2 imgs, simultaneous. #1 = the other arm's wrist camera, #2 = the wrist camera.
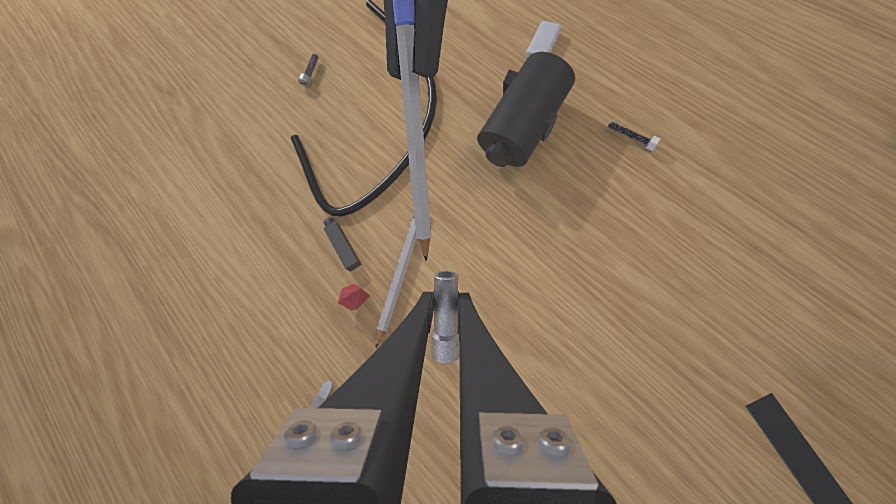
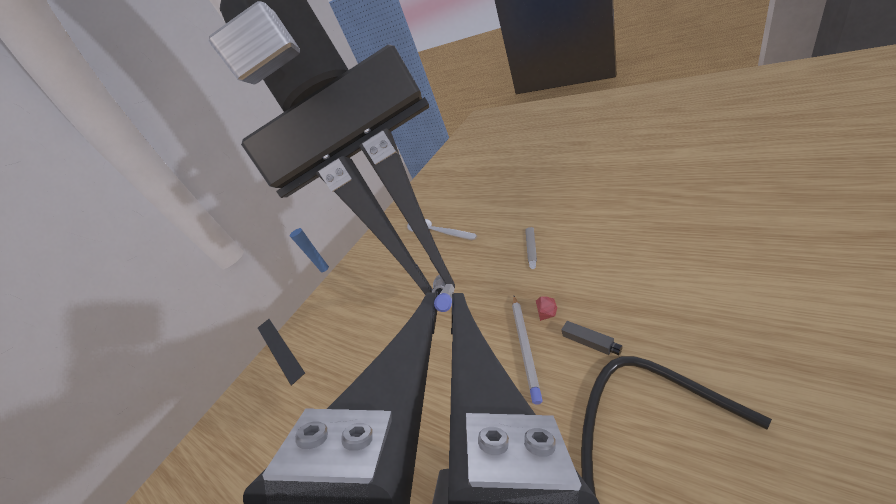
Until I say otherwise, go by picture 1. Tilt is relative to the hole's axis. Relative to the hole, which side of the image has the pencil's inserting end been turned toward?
Right
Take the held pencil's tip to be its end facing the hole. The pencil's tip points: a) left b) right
b
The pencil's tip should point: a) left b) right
a
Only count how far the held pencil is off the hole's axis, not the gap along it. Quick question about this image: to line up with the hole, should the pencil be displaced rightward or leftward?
It should be displaced rightward.
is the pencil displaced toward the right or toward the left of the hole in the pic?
toward the left
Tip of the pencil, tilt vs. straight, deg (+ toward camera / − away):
-6°
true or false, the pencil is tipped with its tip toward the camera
false
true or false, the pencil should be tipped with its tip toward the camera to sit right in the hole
true
